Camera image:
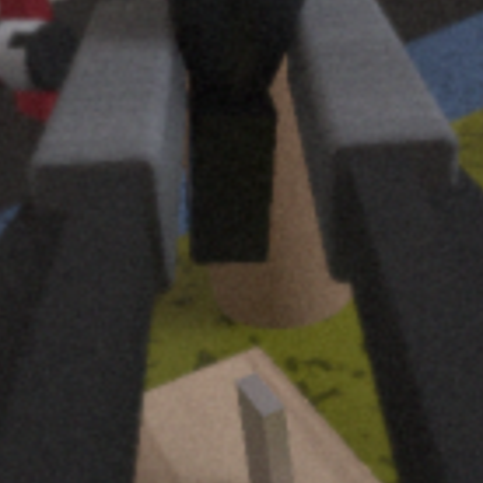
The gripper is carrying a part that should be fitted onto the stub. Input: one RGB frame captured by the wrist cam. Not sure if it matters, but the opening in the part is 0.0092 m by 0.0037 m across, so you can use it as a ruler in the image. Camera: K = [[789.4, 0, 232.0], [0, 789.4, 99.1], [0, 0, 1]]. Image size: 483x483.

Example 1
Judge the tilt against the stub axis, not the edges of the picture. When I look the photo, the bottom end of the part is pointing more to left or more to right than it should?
left
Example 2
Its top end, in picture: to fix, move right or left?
left
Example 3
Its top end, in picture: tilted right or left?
right
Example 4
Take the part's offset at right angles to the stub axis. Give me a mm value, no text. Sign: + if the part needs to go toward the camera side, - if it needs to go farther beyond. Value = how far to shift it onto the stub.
-1.6
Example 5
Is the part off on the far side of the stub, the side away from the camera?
No
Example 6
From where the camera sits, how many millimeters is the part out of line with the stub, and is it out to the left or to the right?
1.6 mm, to the left
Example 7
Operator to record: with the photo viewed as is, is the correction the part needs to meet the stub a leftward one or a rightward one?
Rightward
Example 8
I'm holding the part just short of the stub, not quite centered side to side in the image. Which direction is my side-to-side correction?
Rightward.
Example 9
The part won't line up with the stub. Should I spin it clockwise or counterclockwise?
Spin it 20° counterclockwise.
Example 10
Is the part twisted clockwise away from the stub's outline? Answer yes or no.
Yes
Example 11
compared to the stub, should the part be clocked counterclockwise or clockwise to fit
counterclockwise
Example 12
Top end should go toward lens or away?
away
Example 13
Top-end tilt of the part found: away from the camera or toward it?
The top end is tilted 4° toward the camera.
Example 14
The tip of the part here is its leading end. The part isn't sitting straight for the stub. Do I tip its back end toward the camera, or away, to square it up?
Away
